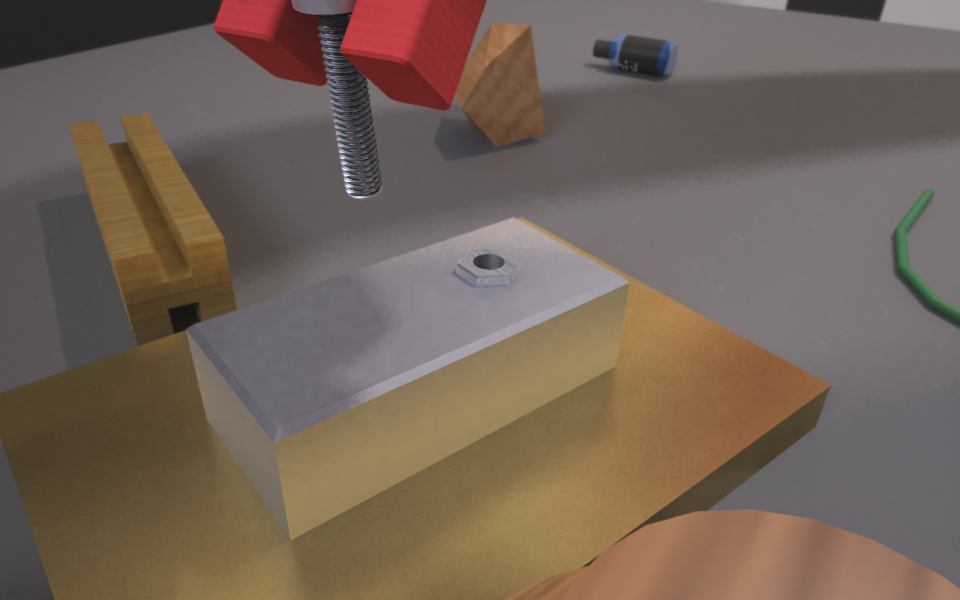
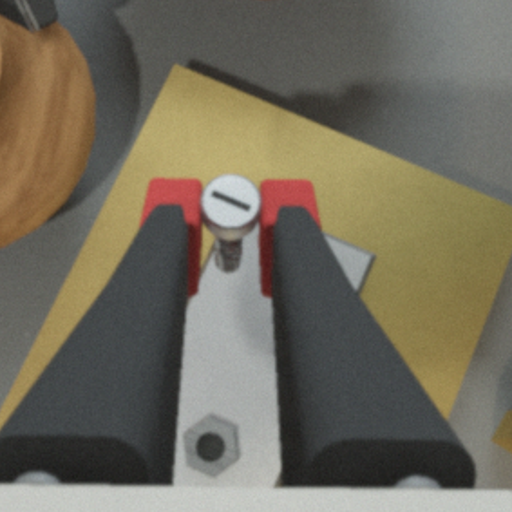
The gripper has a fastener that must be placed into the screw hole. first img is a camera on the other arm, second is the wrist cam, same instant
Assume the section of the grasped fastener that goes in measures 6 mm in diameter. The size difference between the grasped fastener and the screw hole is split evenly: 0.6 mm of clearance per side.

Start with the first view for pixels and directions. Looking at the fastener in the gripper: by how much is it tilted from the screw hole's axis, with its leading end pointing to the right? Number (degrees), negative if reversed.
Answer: 4.0
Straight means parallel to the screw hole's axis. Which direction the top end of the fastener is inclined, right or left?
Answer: It is inclined to the left.
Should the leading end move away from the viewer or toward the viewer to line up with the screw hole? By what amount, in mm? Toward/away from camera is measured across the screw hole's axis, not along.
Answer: 31.3 mm away
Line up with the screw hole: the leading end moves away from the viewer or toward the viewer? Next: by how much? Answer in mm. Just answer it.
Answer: 31.3 mm away
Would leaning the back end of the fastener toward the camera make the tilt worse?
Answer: Yes
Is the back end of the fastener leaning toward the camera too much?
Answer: Yes
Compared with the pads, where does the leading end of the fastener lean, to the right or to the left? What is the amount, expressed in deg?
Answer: 0.8 degrees right
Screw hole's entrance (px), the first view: x=488, y=261
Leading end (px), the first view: x=364, y=190
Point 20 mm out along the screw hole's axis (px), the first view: x=492, y=177
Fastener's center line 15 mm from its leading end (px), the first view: x=350, y=101
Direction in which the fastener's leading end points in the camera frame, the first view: [0.04, 0.79, 0.61]
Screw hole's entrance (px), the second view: x=210, y=446
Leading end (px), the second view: x=227, y=261
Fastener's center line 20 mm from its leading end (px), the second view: x=229, y=228
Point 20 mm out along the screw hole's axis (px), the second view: x=208, y=444
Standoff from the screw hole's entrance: 30.7 mm
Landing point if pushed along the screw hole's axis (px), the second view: x=227, y=287
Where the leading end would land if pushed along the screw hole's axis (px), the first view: x=374, y=345
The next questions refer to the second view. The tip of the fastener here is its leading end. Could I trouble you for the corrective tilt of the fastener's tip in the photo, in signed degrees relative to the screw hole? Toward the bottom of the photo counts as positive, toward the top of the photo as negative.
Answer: -6.5°
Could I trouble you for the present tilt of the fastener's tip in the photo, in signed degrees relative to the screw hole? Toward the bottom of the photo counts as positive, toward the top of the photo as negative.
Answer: +6.5°
